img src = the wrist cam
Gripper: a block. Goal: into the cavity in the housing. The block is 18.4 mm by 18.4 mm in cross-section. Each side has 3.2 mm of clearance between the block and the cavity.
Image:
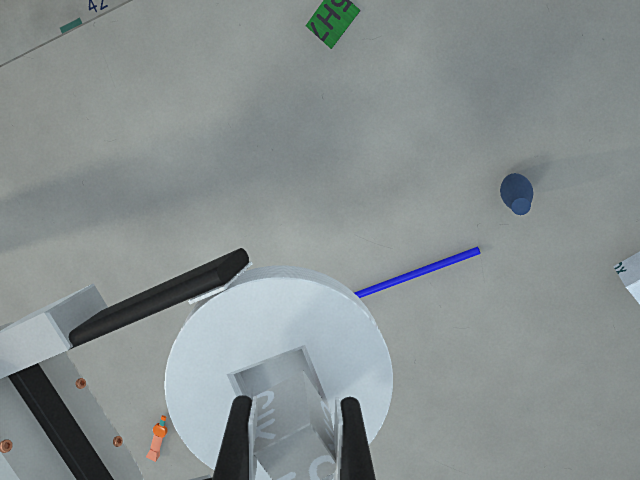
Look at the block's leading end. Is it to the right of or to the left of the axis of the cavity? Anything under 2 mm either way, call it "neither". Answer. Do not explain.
Right
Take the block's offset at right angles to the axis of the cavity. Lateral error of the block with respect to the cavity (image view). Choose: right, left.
Right
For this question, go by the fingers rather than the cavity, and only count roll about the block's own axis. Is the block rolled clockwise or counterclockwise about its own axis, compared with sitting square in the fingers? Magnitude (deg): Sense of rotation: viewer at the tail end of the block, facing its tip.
31 degrees counterclockwise
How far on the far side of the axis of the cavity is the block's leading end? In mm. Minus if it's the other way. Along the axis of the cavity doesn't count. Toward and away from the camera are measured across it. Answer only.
0.5
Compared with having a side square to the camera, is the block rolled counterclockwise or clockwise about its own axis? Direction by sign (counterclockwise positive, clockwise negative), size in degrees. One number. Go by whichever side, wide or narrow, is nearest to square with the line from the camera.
25
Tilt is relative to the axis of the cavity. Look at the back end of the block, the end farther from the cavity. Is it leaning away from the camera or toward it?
Away
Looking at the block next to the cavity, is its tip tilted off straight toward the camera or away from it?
Its tip is tilted off toward the camera.
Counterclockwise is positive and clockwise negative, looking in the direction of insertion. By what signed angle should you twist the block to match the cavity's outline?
-9°
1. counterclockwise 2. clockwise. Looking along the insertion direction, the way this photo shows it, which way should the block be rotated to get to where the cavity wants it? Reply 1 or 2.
2
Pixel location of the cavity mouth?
(280, 394)
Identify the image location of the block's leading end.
(292, 403)
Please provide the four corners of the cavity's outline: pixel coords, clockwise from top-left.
(233, 376), (301, 350), (326, 412), (260, 437)
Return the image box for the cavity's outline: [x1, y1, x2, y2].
[233, 350, 326, 437]
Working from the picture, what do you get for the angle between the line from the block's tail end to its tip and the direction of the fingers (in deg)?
6
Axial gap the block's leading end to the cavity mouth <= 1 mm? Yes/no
No
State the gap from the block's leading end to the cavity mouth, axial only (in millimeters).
5.0
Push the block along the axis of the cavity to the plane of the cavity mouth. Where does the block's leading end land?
(292, 395)
